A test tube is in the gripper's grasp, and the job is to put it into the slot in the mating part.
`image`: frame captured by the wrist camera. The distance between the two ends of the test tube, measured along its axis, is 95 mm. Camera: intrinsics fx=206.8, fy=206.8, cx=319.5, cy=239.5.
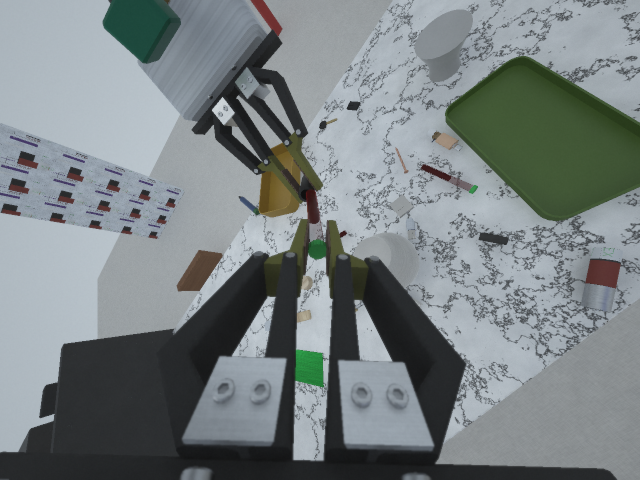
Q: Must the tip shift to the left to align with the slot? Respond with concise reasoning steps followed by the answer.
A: Tip at x=311, y=193, slot at x=306, y=194
Gap along the axis ≈ 1.5 mm
Pushed straight in, it lands at x=311, y=193
Its miss has a component of 4.6 px to the right
Scale that way ≈ 0.96 px/mm
Offset = 4.6 / 0.96 = 4.8 mm
=> Yes

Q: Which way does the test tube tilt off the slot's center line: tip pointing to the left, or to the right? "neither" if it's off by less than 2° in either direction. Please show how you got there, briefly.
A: Tip at x=311, y=193
50 mm back along its center line: x=313, y=218
If it were straight, that would be at x=308, y=217
The difference has a component of 5.8 px to the right
At about 1.19 px/mm, that's 5.8 / 1.19 = 4.9 mm
Its back end leans asin(4.9 / 50) = 6° that way, so its tip points to the left
=> Left

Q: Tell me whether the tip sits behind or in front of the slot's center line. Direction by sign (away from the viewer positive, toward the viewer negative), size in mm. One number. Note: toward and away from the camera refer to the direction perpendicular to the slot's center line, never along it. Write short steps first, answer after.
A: Tip at x=311, y=193, slot at x=306, y=194
Gap along the axis ≈ 1.5 mm
Pushed straight in, it lands at x=311, y=193
Its miss has a component of 2.2 px toward the viewer
Scale that way ≈ 0.9 px/mm
Offset = 2.2 / 0.9 = 2.4 mm
=> -2.4
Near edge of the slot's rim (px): x=307, y=189
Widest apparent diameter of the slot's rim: 11 px
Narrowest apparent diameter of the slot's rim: 10 px
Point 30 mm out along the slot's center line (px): x=304, y=207
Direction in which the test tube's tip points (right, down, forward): [-0.08, -0.59, 0.80]
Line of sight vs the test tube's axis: 24°
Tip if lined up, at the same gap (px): x=306, y=195
